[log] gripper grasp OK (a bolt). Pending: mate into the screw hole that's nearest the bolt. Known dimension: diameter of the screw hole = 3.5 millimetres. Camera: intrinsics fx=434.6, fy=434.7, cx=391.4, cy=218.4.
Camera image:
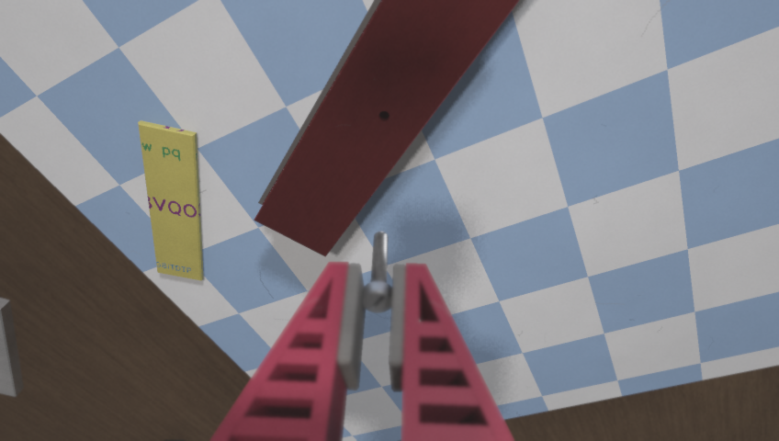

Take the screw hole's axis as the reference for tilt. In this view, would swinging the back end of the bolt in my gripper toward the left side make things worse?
No

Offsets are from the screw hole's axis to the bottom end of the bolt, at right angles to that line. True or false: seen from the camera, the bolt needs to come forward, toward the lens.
True

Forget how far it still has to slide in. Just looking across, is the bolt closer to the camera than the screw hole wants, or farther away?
farther away

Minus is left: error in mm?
3.4 mm
